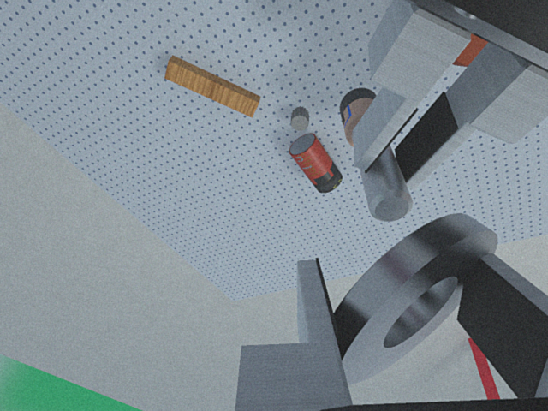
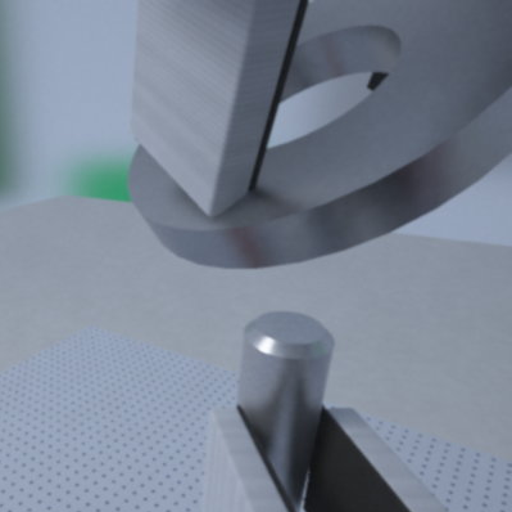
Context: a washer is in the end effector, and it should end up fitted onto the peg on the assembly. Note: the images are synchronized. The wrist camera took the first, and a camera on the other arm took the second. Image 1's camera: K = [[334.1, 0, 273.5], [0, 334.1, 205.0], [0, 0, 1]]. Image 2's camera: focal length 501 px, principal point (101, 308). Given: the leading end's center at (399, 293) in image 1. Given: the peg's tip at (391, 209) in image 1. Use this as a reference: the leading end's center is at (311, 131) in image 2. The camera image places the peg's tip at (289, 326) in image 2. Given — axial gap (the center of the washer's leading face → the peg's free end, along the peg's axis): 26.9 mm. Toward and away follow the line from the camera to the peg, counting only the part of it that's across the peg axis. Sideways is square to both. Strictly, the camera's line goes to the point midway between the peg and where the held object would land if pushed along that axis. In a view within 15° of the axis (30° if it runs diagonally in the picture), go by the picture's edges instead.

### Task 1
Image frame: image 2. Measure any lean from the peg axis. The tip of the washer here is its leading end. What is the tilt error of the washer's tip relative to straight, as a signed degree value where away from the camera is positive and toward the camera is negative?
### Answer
+25°

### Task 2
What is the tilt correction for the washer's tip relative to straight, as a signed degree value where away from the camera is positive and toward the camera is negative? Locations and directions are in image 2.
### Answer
-25°

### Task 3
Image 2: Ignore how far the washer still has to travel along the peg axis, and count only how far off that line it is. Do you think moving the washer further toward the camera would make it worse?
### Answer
No

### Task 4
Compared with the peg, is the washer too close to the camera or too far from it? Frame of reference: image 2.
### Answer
Too far

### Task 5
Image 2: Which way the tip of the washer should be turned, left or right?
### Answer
It should be turned to the left.

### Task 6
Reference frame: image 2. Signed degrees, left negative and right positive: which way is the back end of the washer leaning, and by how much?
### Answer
-24°
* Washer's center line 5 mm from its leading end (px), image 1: (415, 308)
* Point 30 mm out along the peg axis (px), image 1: (418, 294)
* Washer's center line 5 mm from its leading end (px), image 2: (298, 98)
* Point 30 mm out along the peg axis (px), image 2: (323, 110)
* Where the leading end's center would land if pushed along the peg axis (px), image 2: (284, 310)
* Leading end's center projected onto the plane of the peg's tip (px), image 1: (380, 219)
